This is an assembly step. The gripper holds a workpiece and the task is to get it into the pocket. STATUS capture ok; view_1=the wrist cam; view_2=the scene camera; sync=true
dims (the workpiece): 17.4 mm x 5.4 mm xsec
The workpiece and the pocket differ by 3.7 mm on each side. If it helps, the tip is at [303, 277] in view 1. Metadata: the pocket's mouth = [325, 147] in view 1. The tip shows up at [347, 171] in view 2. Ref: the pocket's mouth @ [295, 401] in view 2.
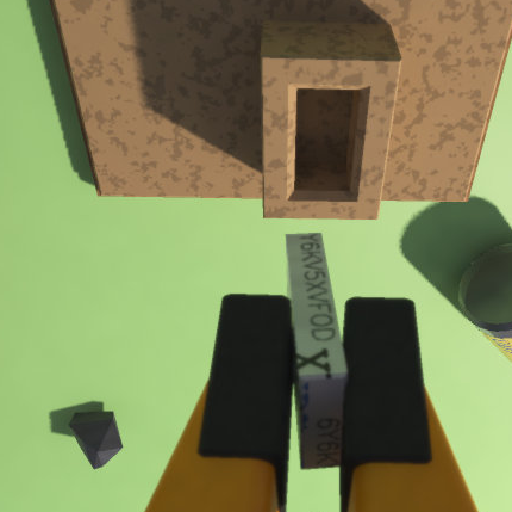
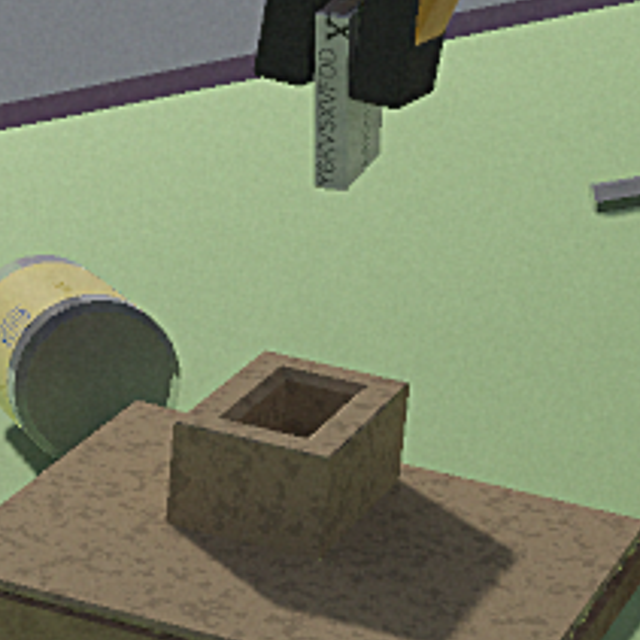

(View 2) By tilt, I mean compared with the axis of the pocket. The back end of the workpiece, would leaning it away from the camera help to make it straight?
Yes
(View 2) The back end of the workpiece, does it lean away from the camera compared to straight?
No
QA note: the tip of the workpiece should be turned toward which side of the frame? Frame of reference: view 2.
Left
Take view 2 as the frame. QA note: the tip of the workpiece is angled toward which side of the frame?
Right
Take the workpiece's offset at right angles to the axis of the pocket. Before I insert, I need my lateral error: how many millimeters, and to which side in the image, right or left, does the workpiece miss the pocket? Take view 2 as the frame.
5 mm, right
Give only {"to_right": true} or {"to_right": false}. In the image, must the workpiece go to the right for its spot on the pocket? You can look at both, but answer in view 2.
{"to_right": false}
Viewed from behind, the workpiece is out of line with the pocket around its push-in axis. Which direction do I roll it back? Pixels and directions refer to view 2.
Clockwise
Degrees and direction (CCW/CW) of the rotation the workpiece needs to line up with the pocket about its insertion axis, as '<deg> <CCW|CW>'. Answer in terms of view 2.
2 CW
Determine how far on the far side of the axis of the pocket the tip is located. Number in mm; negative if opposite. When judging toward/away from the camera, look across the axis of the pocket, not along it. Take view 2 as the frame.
-3
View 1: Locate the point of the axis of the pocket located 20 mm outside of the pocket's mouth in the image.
[330, 203]
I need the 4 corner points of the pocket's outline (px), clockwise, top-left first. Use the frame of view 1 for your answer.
[296, 92], [361, 93], [350, 195], [294, 194]
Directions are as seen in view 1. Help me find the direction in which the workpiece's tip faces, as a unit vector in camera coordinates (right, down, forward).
[-0.08, -0.59, 0.80]
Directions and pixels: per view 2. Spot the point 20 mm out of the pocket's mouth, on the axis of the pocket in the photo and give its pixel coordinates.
[306, 288]
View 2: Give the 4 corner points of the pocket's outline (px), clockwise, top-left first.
[231, 416], [286, 370], [356, 386], [304, 433]
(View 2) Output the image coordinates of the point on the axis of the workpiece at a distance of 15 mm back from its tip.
[349, 82]
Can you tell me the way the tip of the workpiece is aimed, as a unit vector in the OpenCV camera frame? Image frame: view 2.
[0.00, 0.89, 0.46]
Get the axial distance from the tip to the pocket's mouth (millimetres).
41 mm
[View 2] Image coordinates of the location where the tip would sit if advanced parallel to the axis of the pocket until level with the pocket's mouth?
[323, 411]
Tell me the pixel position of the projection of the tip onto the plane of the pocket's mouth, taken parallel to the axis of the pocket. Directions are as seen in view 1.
[299, 141]
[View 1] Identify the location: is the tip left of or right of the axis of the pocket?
left
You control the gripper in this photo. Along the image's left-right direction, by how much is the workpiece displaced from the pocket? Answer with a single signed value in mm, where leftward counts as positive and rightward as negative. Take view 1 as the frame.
+5 mm
